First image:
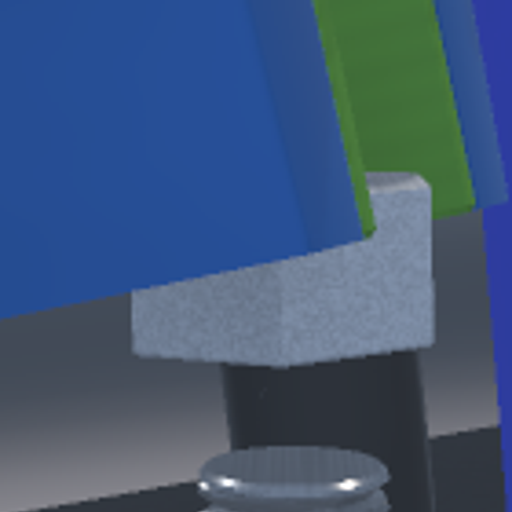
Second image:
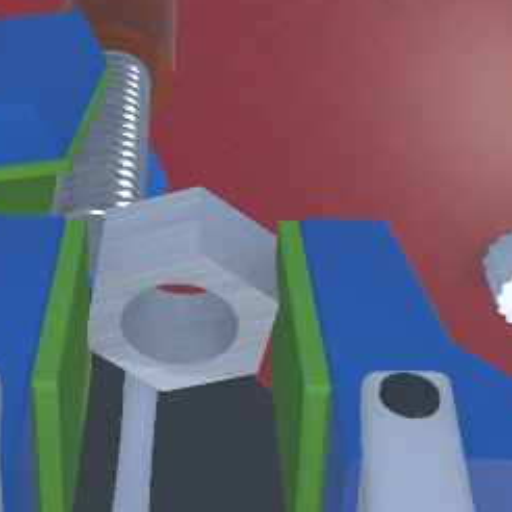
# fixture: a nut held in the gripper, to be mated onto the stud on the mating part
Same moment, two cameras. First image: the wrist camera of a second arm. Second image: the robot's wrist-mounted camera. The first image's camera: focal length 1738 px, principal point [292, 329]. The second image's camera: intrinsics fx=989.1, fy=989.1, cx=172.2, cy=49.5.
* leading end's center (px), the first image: [284, 336]
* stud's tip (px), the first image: [293, 464]
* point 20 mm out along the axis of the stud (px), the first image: [293, 134]
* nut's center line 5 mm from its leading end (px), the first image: [281, 262]
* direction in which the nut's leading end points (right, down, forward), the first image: [0.03, 0.98, 0.17]
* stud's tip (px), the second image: [94, 246]
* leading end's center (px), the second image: [183, 256]
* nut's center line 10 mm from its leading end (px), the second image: [179, 324]
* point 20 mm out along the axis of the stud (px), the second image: [78, 383]
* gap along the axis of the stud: 6 mm
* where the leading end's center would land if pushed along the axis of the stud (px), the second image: [184, 218]
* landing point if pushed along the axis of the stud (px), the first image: [284, 425]
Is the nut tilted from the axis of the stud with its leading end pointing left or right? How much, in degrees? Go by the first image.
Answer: 1.8 degrees right
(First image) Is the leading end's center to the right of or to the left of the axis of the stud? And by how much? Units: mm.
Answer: 1 mm left
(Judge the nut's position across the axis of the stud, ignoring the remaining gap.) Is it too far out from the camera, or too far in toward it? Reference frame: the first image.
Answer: Too far out from the camera, 12 mm.
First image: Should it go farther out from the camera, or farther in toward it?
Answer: Farther in toward the camera, 12 mm.
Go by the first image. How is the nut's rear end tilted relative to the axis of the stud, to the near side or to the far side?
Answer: near side
